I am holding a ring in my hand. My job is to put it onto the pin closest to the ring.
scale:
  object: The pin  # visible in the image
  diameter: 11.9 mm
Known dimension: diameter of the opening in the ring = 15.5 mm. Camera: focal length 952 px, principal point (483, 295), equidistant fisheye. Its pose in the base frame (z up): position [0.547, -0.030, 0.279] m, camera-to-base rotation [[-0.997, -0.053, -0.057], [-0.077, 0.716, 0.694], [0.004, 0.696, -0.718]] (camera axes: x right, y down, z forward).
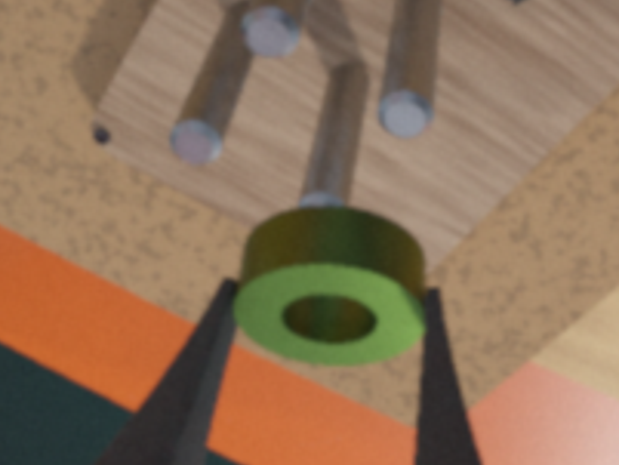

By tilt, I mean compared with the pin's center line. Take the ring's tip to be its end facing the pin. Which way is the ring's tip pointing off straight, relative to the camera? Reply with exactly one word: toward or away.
toward
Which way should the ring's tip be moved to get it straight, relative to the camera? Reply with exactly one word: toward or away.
away
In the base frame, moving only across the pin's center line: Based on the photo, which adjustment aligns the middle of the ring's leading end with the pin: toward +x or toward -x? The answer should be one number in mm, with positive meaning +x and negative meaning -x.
-8.8
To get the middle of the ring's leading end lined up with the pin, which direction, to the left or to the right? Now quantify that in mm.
9.3 mm right
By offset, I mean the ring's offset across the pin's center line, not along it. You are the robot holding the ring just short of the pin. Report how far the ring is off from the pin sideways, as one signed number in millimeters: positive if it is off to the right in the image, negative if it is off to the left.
-9.3 mm
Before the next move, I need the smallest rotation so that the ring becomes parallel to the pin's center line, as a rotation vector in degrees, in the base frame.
[13, 2, 0]
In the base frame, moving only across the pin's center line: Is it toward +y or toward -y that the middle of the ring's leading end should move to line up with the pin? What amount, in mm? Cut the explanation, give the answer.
4.7 mm +y
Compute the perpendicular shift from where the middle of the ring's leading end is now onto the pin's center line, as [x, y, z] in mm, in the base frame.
[-8.8, 4.7, 0.0]
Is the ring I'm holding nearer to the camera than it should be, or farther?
It's nearer than it should be.
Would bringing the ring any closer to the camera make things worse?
Yes
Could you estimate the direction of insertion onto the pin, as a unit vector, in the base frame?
[0.00, 0.00, -1.00]
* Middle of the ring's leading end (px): (334, 260)
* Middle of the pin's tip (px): (404, 119)
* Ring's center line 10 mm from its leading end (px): (329, 312)
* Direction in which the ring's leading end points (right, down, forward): [-0.02, -0.84, 0.54]
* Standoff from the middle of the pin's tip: 49.4 mm
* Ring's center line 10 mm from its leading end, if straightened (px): (327, 303)
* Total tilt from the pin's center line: 13°
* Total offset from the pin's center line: 10.0 mm
